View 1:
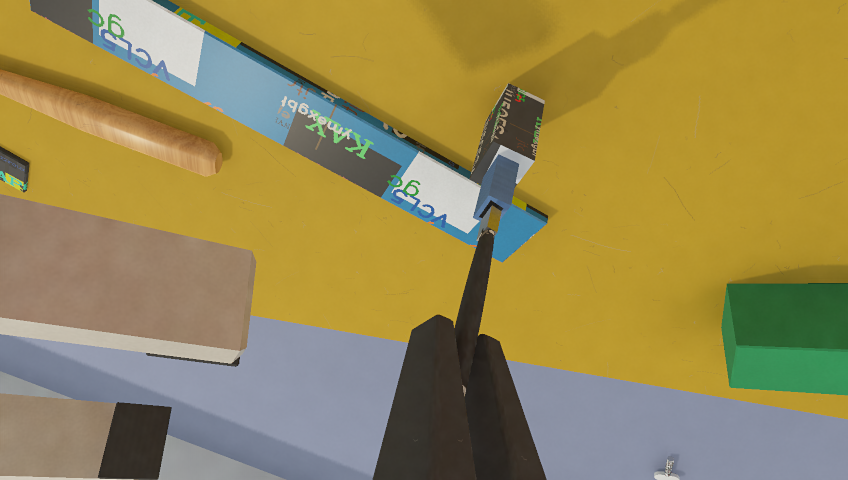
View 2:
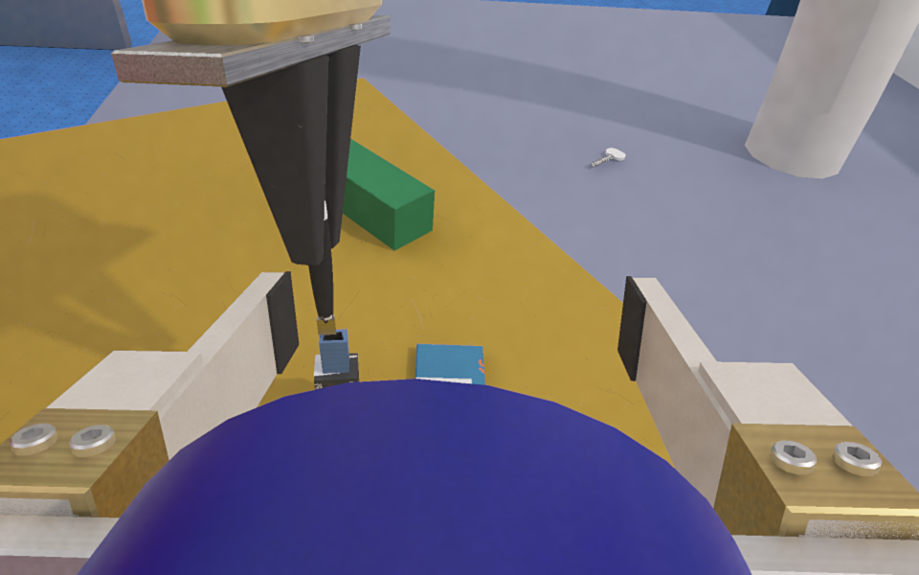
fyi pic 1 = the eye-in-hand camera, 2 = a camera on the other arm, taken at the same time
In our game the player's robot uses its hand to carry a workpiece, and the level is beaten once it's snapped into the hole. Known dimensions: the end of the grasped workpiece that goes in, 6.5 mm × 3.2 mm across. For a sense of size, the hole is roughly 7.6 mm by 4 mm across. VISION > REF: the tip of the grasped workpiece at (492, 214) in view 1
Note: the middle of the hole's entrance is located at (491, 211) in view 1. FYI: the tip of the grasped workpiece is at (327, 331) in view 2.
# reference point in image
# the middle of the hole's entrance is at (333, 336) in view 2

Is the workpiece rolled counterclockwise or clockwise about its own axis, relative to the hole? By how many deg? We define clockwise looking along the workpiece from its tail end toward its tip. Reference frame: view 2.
0°
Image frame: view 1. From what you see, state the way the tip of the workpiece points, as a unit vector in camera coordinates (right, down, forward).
[0.24, -0.73, 0.64]
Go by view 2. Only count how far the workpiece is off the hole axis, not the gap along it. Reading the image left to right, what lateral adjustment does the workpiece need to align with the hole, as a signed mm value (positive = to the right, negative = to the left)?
+1.9 mm
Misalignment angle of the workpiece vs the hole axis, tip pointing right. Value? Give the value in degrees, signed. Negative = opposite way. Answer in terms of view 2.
0
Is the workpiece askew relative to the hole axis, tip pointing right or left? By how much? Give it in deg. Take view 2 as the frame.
0°
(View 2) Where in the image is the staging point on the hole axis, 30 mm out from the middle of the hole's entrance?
(327, 275)
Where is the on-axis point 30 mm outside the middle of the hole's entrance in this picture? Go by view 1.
(471, 300)
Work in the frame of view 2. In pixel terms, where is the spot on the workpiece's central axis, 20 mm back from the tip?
(323, 291)
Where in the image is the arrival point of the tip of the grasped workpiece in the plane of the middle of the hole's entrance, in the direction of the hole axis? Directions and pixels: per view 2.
(328, 337)
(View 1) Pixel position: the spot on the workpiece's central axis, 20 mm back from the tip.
(479, 272)
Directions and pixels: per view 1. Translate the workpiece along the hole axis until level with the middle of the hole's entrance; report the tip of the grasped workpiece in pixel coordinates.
(493, 207)
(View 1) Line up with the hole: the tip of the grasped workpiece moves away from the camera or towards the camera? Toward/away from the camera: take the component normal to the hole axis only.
Away
